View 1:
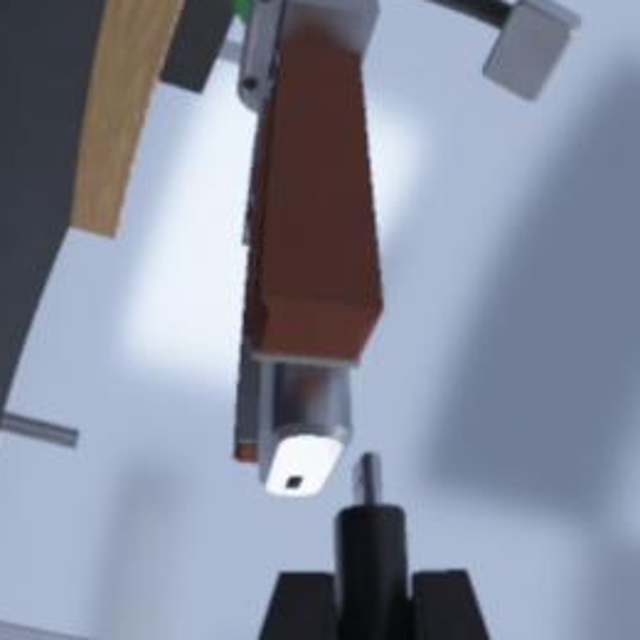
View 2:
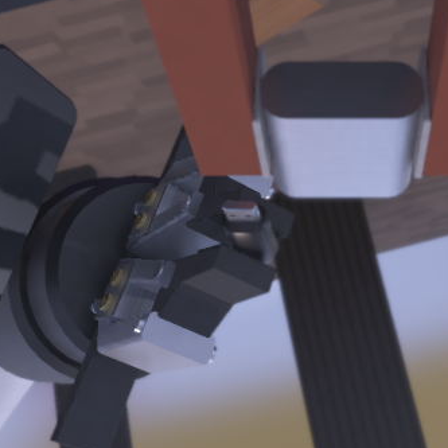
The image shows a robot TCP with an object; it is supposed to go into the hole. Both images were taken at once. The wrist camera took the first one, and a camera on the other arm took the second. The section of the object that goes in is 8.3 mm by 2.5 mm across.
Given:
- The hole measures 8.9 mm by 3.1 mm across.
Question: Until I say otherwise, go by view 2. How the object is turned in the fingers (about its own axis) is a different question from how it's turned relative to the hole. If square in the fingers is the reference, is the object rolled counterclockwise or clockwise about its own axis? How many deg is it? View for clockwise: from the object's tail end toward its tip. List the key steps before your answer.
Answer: Across its tip, its midline runs from (221, 204) to (256, 205)
Square in the fingers, that would run from (222, 201) to (255, 209)
So it's rolled about 13° clockwise
Final answer: 13° clockwise
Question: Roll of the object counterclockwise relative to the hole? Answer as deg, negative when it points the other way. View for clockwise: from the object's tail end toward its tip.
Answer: +3
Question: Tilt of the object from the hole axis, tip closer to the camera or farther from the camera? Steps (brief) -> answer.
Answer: Tip at (238, 205)
30 mm back along its center line: (259, 253)
If it were straight, that would be at (251, 250)
The difference has a component of 3.1 px closer to the camera
At about 3.54 px/mm, that's 3.1 / 3.54 = 0.9 mm
Its tail end leans asin(0.9 / 30) = 2° that way, so its tip points farther from the camera
Final answer: farther
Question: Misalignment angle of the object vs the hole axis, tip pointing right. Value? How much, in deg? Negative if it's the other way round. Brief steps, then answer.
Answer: Tip at (238, 205)
30 mm back along its center line: (259, 253)
If it were straight, that would be at (251, 250)
The difference has a component of 7.6 px right
At about 3.78 px/mm, that's 7.6 / 3.78 = 2.0 mm
Its tail end leans asin(2.0 / 30) = 4° that way, so its tip points left
Final answer: -4
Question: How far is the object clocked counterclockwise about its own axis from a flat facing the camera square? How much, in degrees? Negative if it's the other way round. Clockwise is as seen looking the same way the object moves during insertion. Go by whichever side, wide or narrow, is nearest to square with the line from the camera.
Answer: +27
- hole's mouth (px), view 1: (293, 482)
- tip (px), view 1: (365, 460)
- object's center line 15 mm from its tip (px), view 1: (370, 574)
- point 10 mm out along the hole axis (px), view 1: (293, 536)
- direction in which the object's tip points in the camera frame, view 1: [-0.03, -0.95, 0.32]
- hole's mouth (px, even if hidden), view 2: (373, 173)
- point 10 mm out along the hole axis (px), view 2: (372, 191)
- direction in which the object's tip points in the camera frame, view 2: [-0.07, -0.50, -0.86]
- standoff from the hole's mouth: 7.4 mm
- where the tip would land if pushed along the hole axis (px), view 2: (235, 192)
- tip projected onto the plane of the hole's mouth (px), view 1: (363, 409)
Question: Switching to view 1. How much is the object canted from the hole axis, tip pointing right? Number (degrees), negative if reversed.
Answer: 0
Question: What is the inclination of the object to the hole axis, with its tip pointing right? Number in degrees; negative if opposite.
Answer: 0
